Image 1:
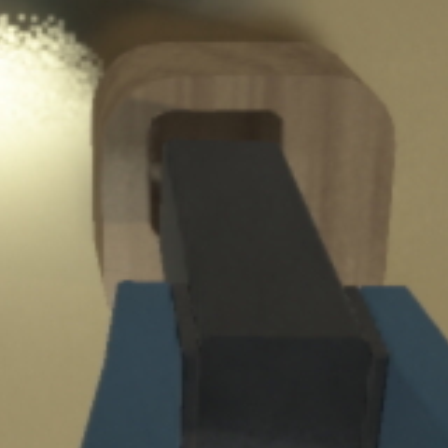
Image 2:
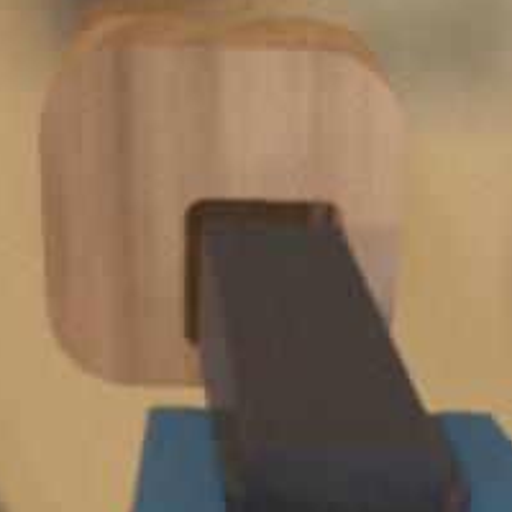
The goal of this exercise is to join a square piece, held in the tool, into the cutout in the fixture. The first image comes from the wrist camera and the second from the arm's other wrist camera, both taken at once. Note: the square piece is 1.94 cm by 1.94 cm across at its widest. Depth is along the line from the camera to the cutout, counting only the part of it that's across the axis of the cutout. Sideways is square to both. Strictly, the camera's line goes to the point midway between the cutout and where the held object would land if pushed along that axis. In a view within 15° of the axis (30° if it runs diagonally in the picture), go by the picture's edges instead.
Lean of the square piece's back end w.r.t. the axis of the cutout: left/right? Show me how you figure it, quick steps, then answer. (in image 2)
Tip at [270, 291]
50 mm back along its center line: [312, 435]
If it were straight, that would be at [284, 437]
The difference has a component of 28.3 px right
At about 9.05 px/mm, that's 28.3 / 9.05 = 3.1 mm
Its back end leans asin(3.1 / 50) = 4° that way, so its tip points left
Final answer: right
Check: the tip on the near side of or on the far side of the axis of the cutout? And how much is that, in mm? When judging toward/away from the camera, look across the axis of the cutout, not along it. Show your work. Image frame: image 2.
Image 2: tip at [270, 291], cutout at [263, 277]
Image 1: tip at [219, 198], cutout at [215, 176]
Let g be the gap along the axis, d the offset away from image 2's camera, and s the offset to the right in image 2
s ≈ 0.7 mm
In image 2 it looks 2.0 mm out along the axis: 0.31 g + 0.95 d = 2.0
In image 1 it looks 3.5 mm out along the axis: 0.34 g - 0.88 d - 0.32 s = 3.5
Solving: g = 8.9 mm, d = -0.8 mm
Final answer: near side, 0.8 mm
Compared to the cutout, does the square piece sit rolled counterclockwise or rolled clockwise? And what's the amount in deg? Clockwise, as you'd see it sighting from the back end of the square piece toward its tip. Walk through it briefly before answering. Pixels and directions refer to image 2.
Across its tip, its midline runs from [199, 289] to [340, 293]
Matched to the cutout, that would run from [199, 291] to [340, 291]
So it's rolled about 2° clockwise
Final answer: clockwise, 2°
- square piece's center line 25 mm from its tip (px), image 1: [235, 254]
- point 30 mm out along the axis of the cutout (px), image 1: [246, 238]
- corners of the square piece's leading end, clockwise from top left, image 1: [162, 138], [283, 142], [274, 255], [158, 252]
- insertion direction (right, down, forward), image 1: [-0.17, -0.45, 0.88]
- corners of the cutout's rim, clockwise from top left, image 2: [186, 199], [344, 202], [338, 351], [185, 349]
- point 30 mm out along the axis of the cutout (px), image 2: [270, 352]
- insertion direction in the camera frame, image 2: [-0.05, -0.46, 0.89]
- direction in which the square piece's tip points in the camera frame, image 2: [-0.11, -0.45, 0.88]
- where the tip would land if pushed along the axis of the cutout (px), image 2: [268, 271]
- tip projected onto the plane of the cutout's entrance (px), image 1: [211, 181]
